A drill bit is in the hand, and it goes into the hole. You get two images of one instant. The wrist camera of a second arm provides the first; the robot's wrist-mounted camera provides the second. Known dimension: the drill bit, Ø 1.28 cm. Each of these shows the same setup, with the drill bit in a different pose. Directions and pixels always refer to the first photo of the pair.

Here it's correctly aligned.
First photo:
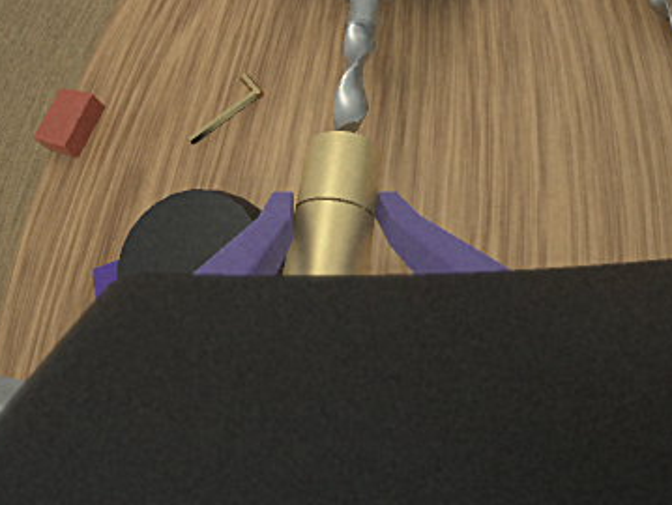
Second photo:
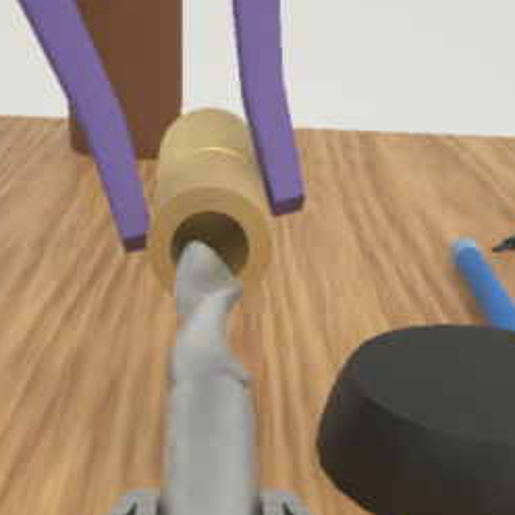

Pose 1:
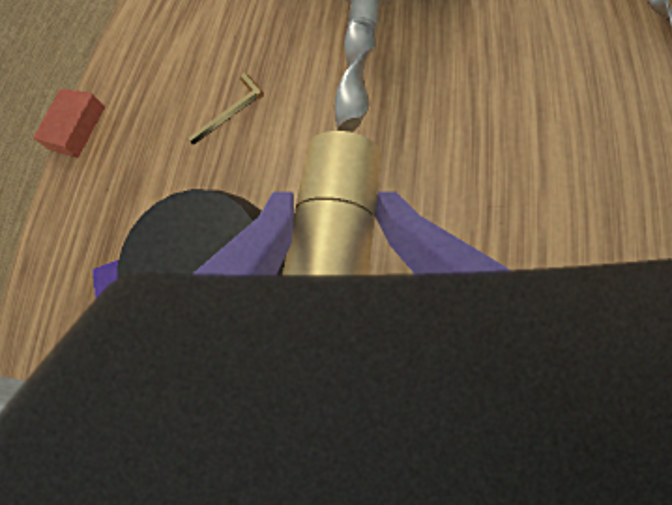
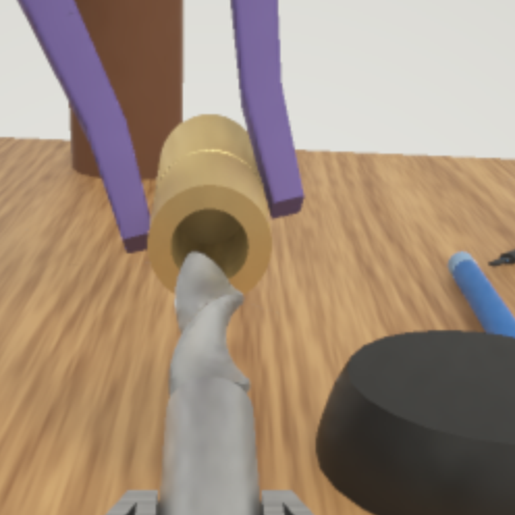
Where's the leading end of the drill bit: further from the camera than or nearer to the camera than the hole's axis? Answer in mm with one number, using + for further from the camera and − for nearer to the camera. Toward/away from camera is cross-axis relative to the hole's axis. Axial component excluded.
2
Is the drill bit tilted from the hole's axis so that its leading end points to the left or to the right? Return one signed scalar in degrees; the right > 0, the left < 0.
0
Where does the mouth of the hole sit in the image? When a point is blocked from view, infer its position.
(344, 152)
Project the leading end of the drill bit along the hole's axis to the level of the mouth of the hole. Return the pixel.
(344, 155)

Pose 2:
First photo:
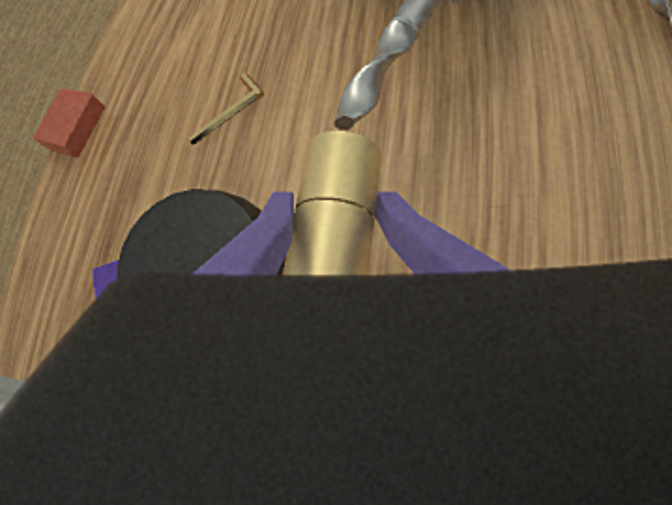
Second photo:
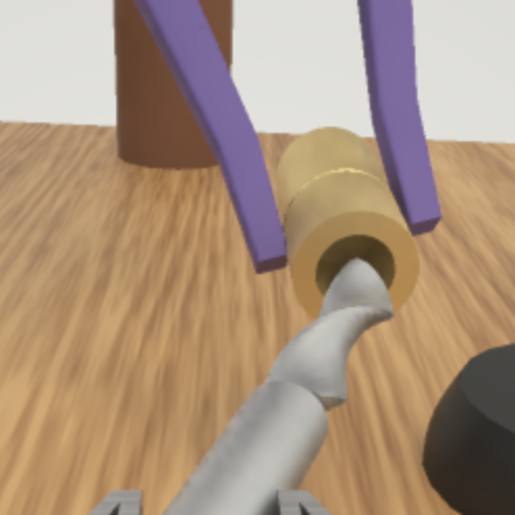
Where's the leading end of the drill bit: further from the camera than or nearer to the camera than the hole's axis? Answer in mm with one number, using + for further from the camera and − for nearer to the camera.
-1
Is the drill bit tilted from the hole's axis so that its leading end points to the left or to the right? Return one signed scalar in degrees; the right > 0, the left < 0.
-21
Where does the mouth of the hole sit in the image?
(344, 152)
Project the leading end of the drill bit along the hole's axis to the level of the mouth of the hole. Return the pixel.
(340, 149)

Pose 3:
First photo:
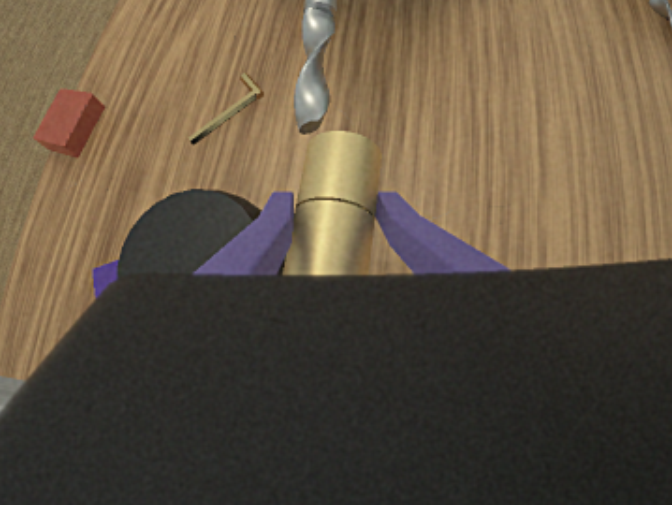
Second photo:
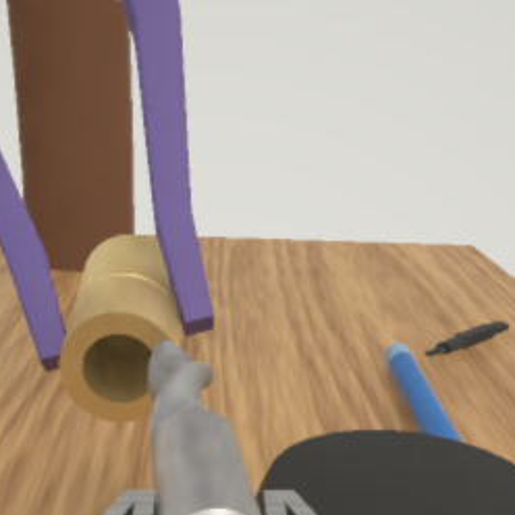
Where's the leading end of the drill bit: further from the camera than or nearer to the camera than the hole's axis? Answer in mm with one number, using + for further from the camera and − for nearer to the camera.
-1
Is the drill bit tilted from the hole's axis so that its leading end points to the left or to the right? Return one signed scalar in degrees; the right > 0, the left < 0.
5
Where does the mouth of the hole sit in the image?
(344, 152)
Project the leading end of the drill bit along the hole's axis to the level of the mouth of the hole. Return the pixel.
(306, 145)
